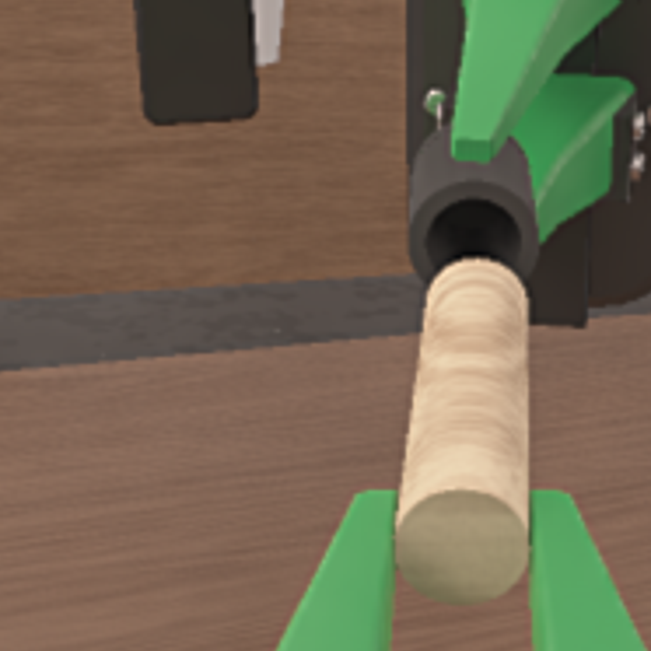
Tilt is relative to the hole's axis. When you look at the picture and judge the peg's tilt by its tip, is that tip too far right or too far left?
The tip is too far right.

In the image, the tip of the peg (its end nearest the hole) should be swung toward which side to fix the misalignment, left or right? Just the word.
left

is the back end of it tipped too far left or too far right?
left

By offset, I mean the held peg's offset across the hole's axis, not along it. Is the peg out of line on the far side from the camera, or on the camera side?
On the far side from the camera, 2 mm.

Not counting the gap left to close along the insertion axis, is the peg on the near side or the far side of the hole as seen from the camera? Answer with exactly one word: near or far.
far
